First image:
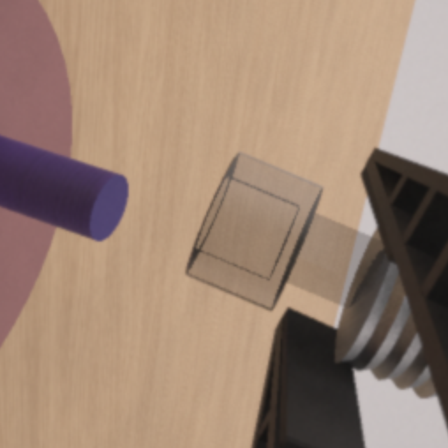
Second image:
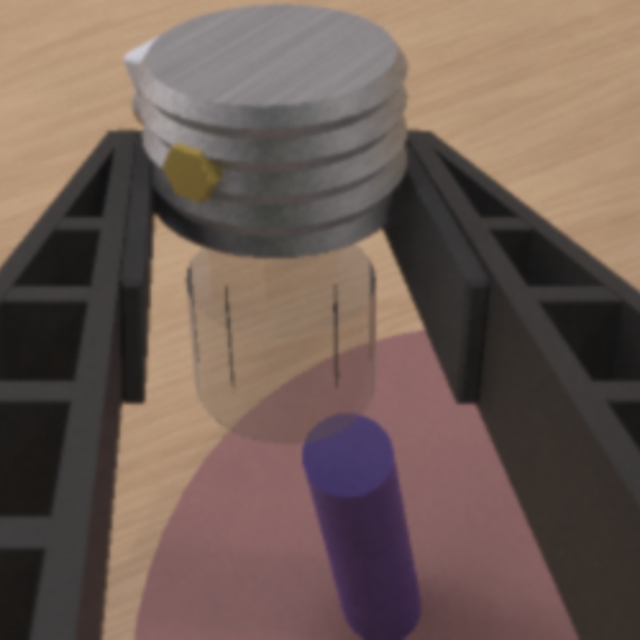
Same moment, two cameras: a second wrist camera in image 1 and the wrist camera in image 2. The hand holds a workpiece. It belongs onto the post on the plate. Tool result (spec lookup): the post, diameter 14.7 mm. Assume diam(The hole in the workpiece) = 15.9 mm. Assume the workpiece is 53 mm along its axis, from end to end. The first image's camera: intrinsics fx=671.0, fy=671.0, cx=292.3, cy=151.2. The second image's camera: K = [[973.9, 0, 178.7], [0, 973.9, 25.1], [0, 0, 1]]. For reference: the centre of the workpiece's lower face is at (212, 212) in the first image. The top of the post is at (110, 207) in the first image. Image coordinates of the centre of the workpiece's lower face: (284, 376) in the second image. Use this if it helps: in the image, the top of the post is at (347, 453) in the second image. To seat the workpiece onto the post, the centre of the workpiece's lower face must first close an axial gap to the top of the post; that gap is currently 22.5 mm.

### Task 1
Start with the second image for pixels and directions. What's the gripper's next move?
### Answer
Swing the workpiece's back end 9.4° left and 9.6° closer to the camera, pivoting on its leading end. Shift the workpiece 6.5 mm right and 0.5 mm farther from the camera. Then slide it straight on.
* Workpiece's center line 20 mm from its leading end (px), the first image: (305, 251)
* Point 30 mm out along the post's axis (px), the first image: (242, 252)
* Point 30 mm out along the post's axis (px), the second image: (319, 329)
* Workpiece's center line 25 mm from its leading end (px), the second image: (277, 233)
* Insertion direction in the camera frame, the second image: [0.23, 0.82, 0.52]
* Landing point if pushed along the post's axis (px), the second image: (308, 465)
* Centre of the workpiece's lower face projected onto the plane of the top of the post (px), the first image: (113, 179)
